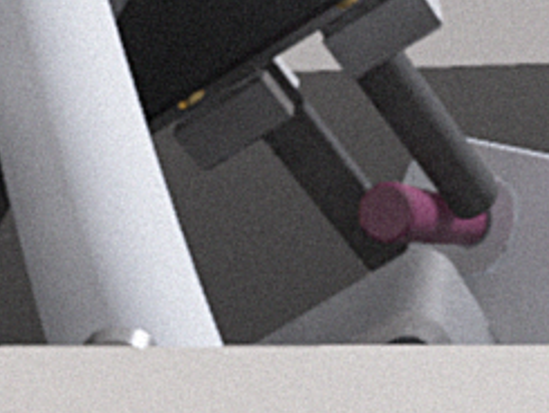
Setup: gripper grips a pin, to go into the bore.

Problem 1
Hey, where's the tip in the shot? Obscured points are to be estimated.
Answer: (465, 221)
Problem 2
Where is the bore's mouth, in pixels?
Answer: (472, 224)
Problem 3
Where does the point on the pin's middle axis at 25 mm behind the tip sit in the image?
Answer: (435, 217)
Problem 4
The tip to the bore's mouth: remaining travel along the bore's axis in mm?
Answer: 2.5 mm
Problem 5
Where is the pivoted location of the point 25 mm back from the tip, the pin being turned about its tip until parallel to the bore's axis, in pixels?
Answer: (397, 188)
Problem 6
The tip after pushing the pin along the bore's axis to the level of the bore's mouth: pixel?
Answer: (472, 224)
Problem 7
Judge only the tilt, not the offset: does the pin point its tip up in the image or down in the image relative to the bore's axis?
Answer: Up
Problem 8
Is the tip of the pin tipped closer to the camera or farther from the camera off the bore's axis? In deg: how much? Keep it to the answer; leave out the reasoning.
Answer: 28° farther
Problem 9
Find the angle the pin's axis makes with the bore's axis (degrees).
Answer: 29
